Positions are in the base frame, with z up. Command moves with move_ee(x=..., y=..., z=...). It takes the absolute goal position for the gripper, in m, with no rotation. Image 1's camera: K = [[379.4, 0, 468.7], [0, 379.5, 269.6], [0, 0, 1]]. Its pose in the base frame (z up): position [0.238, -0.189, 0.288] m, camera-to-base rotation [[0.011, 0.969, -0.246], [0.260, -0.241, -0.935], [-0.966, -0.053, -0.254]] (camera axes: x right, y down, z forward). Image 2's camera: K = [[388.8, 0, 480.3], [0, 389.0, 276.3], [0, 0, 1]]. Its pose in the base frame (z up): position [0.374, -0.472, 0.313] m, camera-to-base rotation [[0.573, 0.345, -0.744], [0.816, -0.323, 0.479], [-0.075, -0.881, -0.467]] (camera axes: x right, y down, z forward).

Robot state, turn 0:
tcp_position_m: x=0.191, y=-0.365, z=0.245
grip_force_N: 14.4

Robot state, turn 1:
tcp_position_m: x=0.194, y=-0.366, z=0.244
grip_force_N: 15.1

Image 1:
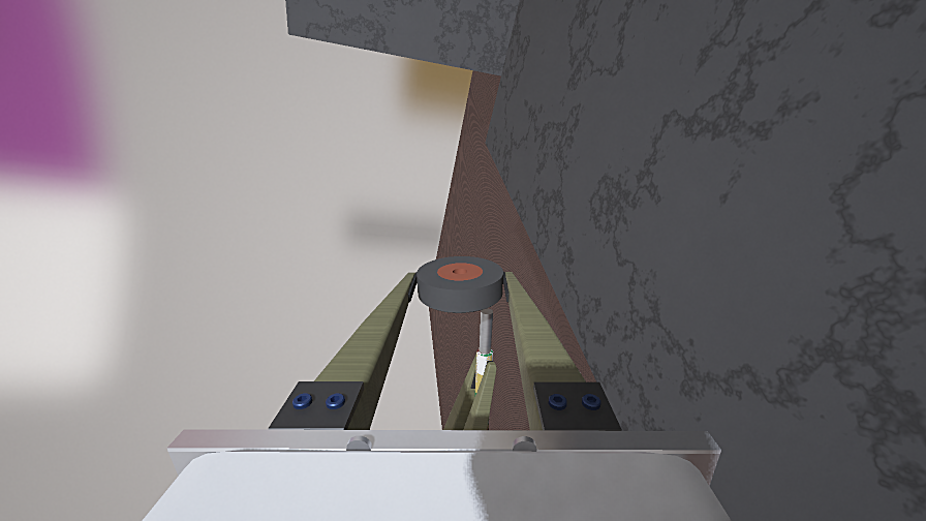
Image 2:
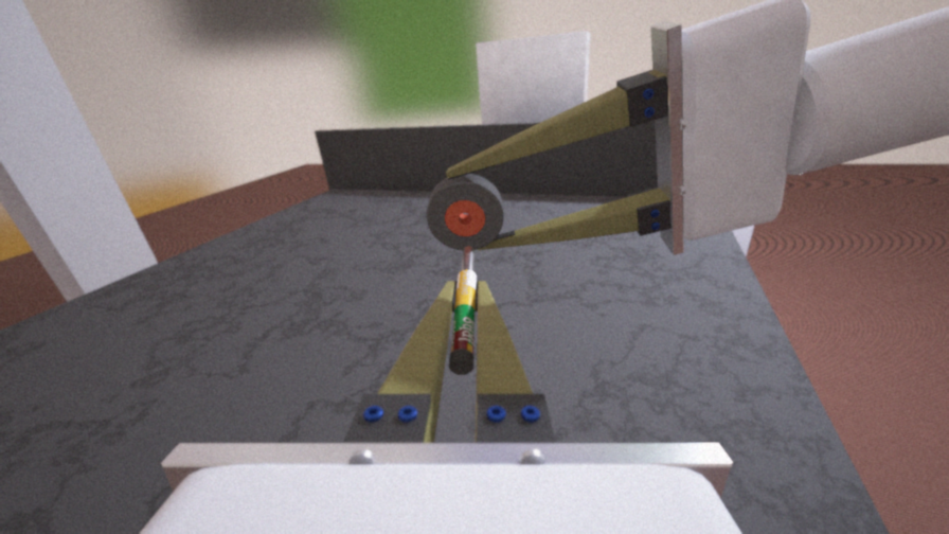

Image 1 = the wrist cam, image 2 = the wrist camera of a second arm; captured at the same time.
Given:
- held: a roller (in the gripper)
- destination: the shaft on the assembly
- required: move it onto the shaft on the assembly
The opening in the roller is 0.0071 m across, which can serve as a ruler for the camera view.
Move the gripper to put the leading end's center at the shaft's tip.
move_ee(x=0.202, y=-0.371, z=0.229)

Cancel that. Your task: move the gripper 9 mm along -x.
move_ee(x=0.185, y=-0.366, z=0.244)
